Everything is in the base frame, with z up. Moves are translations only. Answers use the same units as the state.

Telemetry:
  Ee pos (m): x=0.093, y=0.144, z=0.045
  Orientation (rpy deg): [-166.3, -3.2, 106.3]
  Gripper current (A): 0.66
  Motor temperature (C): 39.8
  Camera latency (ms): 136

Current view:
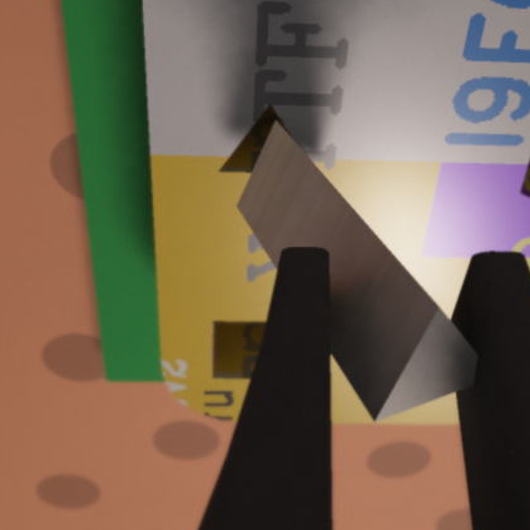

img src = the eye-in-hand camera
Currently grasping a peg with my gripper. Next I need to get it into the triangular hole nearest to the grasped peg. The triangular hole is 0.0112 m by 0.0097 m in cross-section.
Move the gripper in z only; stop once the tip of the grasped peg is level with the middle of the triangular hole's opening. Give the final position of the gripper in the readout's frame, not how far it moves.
x=0.093, y=0.144, z=0.041
